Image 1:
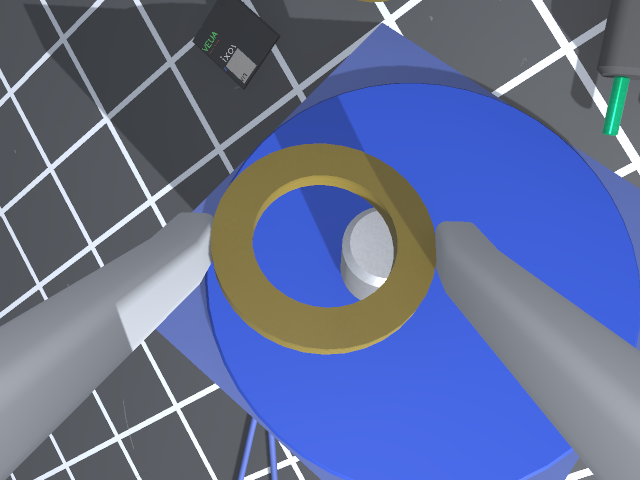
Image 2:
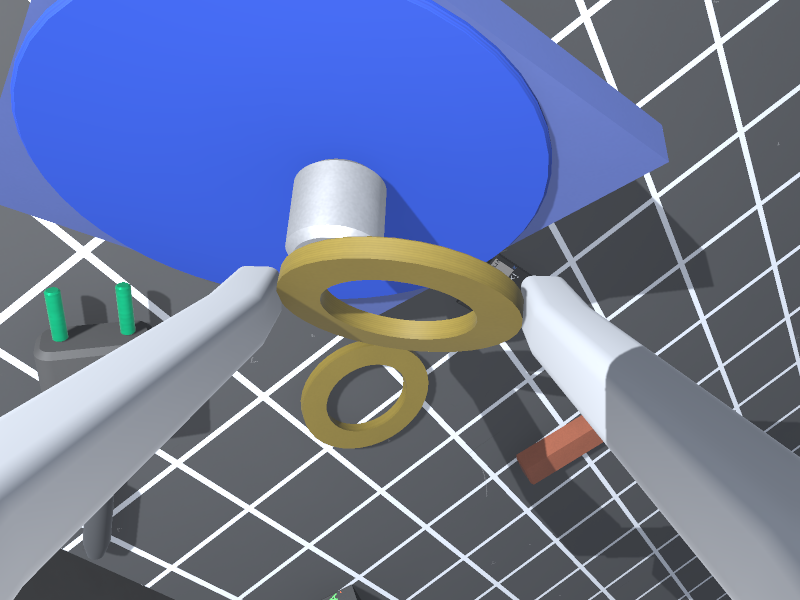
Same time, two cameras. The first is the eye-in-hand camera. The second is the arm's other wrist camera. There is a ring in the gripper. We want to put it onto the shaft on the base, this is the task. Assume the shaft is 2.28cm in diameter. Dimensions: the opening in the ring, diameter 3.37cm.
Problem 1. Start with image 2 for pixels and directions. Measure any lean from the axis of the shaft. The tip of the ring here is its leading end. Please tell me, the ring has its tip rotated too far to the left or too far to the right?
Too far to the right.
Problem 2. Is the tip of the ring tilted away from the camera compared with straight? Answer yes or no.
no
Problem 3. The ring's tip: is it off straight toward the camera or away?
Toward, by 5°.
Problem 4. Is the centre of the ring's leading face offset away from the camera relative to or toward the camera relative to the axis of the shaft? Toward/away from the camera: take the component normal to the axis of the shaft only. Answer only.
toward
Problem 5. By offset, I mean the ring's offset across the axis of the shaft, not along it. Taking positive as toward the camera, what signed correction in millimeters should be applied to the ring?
-7 mm
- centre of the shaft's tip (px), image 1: (386, 243)
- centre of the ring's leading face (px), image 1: (323, 246)
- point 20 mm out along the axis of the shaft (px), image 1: (395, 212)
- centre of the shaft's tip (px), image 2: (333, 258)
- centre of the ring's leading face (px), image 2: (401, 292)
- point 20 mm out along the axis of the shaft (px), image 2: (326, 338)
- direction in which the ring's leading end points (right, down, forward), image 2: [0.14, -0.92, 0.38]
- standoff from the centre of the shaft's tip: 11 mm
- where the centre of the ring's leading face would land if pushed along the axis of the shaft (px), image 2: (402, 249)
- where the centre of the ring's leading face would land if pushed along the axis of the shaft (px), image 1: (323, 261)
